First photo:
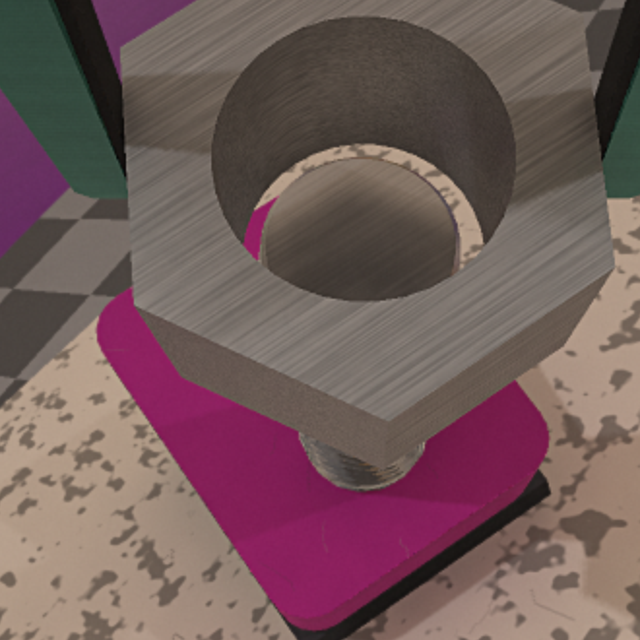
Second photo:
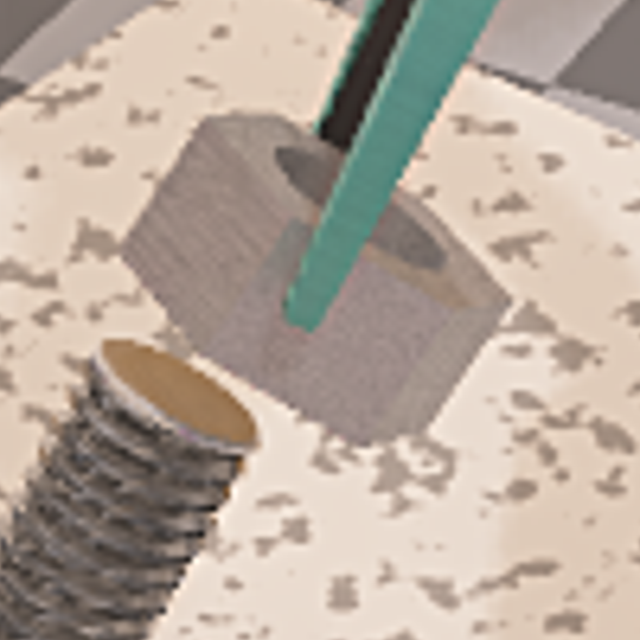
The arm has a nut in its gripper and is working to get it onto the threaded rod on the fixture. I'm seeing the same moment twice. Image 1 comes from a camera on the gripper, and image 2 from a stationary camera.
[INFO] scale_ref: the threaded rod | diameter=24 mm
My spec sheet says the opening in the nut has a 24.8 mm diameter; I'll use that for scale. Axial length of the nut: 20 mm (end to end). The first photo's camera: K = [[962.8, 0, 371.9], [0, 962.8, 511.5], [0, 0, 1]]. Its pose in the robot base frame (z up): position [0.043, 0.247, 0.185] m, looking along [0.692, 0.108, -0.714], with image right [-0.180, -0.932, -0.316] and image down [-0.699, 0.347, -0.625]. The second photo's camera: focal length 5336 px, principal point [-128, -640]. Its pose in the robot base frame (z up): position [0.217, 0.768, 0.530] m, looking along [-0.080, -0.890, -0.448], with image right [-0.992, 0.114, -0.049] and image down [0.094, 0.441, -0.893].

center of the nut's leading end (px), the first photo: [363, 257]
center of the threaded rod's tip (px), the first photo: [360, 244]
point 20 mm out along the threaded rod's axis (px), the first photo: [359, 140]
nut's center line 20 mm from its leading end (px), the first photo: [364, 158]
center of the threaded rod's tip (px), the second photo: [179, 389]
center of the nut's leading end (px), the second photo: [270, 344]
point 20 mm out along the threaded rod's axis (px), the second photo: [257, 250]
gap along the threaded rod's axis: 10.2 mm
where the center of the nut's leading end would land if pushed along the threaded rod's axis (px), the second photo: [230, 415]
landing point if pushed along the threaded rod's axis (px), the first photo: [364, 300]
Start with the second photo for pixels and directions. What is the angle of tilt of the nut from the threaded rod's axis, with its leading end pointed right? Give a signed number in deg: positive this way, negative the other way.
-4
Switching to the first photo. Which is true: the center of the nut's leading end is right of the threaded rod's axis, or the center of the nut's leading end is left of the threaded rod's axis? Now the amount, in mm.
right, 0.3 mm
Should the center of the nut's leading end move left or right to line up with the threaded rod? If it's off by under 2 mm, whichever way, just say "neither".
neither
